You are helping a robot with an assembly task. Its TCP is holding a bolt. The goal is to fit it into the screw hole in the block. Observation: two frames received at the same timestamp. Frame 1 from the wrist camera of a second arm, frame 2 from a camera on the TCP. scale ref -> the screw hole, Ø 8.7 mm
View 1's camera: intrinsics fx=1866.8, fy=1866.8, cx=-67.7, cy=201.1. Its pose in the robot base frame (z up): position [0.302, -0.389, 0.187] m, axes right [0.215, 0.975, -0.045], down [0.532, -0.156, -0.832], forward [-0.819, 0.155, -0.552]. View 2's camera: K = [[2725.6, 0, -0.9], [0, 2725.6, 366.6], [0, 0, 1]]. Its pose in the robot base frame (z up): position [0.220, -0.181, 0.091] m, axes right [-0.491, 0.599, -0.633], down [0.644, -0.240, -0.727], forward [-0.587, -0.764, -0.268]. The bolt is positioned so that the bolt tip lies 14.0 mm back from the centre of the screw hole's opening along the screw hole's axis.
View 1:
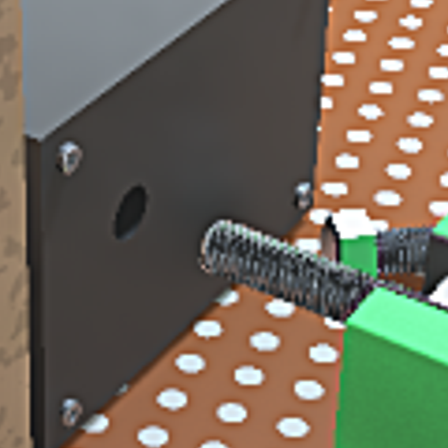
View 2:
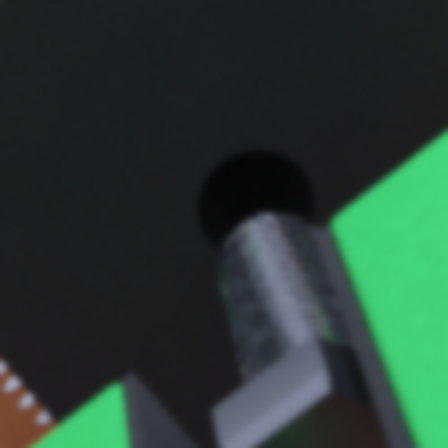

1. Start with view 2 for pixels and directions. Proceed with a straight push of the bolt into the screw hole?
Yes. It's lined up and straight, so slide it straight in.
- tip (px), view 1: [213, 244]
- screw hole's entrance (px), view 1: [130, 213]
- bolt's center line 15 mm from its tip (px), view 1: [307, 280]
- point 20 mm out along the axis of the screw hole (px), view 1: [250, 258]
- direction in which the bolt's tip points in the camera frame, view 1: [-0.78, -0.31, 0.54]
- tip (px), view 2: [275, 267]
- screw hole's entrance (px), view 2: [256, 207]
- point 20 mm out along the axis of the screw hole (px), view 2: [283, 294]
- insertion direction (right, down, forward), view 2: [0.00, -0.35, 0.94]
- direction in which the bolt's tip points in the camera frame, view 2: [0.00, -0.35, 0.94]
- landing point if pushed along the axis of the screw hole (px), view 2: [256, 207]
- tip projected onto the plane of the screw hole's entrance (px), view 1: [130, 213]
